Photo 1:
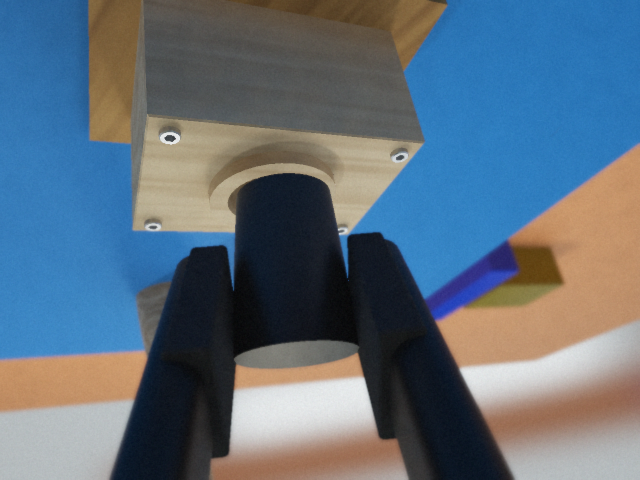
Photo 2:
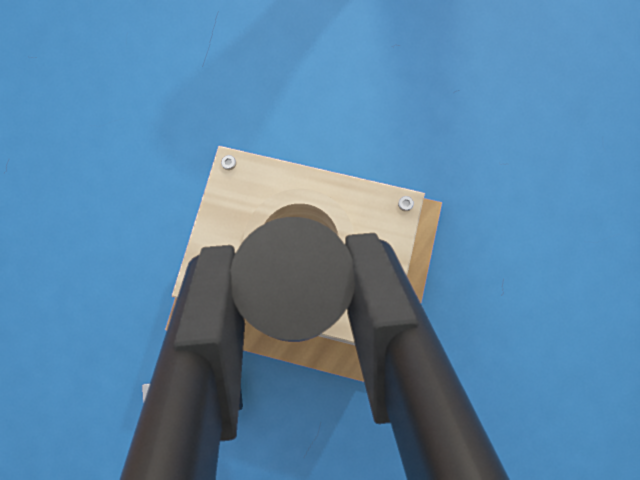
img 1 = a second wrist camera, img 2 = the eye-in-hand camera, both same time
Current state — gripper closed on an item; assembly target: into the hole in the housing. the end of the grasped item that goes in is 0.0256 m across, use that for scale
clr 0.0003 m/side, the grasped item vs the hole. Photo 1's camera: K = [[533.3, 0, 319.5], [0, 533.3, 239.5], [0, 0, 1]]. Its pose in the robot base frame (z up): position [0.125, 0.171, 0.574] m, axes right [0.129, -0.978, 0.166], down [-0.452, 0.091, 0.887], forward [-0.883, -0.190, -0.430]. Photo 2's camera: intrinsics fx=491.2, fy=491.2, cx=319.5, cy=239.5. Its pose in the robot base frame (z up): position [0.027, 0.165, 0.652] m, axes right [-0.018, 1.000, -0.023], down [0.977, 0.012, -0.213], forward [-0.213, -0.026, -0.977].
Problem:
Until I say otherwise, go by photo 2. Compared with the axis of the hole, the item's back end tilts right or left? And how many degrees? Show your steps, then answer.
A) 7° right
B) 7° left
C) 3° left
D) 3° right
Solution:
Tip at [295, 301]
30 mm back along its center line: [293, 283]
If it were straight, that would be at [285, 289]
The difference has a component of 7.7 px right
At about 4.28 px/mm, that's 7.7 / 4.28 = 1.8 mm
Its back end leans asin(1.8 / 30) = 3° that way, so its tip points left
=> D

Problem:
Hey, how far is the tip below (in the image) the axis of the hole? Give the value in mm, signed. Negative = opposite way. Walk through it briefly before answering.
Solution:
Tip at [295, 301], hole at [298, 242]
Gap along the axis ≈ 11.5 mm
Pushed straight in, it lands at [297, 304]
Its miss has a component of 62.8 px down in the image
Scale that way ≈ 3.1 px/mm
Offset = 62.8 / 3.1 = 20.3 mm
=> 20.3

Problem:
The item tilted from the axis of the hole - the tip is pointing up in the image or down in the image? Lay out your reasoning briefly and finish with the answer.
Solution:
Tip at [295, 301]
30 mm back along its center line: [293, 283]
If it were straight, that would be at [285, 289]
The difference has a component of 6.2 px up in the image
At about 4.28 px/mm, that's 6.2 / 4.28 = 1.4 mm
Its back end leans asin(1.4 / 30) = 3° that way, so its tip points down in the image
=> Down

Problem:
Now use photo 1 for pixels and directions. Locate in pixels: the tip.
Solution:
[283, 197]

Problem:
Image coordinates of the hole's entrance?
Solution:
[273, 200]

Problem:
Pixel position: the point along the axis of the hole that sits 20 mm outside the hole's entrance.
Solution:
[283, 263]

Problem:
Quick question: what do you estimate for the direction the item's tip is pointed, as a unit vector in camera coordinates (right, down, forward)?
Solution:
[-0.10, -0.91, 0.40]

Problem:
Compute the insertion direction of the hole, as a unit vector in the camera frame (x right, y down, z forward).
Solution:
[-0.17, -0.89, 0.43]

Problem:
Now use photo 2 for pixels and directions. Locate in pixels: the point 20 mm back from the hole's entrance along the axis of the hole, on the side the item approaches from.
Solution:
[294, 227]

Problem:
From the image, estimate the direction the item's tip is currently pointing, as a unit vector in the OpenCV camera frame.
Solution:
[-0.04, 0.26, 0.96]

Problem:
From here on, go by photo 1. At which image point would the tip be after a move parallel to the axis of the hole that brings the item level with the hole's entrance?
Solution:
[277, 158]

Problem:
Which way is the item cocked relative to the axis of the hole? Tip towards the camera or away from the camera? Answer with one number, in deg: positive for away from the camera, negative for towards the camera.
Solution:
-2

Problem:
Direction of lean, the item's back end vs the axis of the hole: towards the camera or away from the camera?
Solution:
Away
